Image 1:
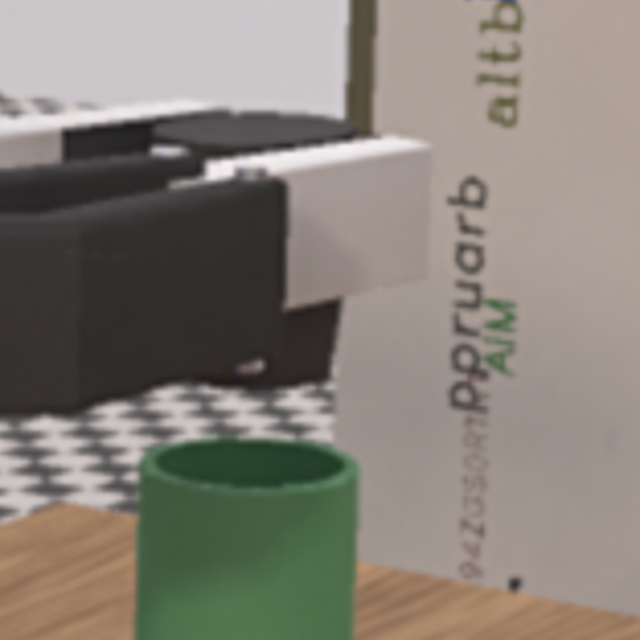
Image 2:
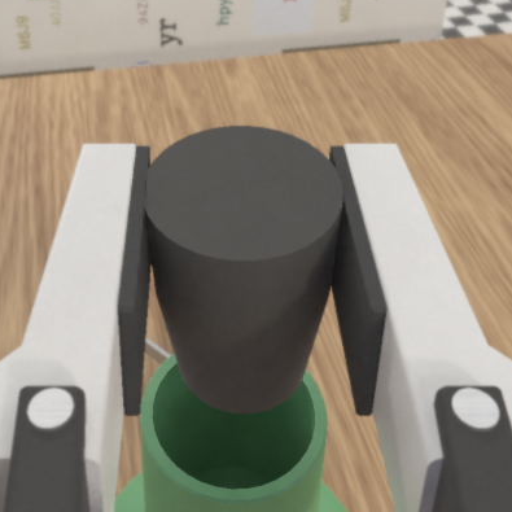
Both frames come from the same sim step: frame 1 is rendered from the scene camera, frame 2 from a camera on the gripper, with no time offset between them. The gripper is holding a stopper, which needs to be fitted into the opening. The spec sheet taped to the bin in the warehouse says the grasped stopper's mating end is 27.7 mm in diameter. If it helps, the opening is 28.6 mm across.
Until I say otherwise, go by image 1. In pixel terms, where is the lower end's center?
[258, 374]

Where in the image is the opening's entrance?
[249, 462]

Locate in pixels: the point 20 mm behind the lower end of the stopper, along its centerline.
[256, 242]

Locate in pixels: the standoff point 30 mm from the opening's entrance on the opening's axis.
[255, 265]

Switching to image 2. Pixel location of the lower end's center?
[241, 354]

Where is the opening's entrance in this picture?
[233, 409]

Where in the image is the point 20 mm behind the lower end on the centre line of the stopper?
[241, 269]

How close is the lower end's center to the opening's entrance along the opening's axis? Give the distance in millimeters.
13.7 mm

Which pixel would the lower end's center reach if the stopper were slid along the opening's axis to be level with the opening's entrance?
[240, 409]

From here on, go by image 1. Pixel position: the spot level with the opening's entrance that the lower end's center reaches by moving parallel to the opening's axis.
[255, 464]

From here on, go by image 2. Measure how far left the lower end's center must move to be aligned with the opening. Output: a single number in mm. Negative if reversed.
+1.1

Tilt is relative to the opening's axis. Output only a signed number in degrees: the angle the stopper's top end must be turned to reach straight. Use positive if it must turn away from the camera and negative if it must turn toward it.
2

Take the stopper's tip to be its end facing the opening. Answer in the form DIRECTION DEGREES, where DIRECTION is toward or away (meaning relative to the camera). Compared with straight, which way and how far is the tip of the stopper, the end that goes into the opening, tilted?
away 2

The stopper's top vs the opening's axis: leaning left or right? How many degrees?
1° left

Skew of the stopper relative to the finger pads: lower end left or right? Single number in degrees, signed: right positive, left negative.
+1

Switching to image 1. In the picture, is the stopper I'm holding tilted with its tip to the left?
No

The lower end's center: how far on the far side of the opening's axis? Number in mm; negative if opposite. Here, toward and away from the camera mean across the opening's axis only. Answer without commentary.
-0.7

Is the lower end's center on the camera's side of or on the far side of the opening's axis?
Camera's side
